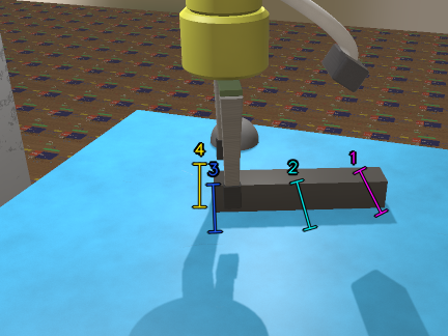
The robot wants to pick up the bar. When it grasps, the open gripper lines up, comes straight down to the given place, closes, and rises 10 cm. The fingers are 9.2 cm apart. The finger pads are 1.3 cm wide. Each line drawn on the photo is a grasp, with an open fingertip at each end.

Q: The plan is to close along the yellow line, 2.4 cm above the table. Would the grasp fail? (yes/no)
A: yes
